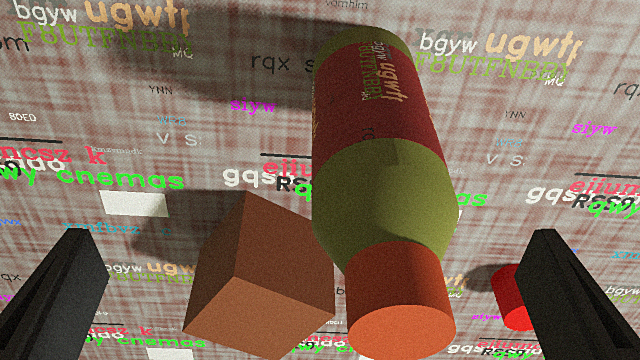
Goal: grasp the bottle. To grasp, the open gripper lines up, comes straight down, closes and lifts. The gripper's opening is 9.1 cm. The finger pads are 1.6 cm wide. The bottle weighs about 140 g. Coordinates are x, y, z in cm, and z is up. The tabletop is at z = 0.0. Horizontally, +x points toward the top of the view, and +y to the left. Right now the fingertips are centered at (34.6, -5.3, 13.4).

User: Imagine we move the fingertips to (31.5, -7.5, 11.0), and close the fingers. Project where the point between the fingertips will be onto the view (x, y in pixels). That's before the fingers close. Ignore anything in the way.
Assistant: (386, 257)

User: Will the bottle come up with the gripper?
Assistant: Yes.

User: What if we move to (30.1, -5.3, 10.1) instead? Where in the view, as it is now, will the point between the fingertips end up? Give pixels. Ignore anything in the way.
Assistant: (314, 263)

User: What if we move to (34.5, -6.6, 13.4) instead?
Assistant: (368, 256)
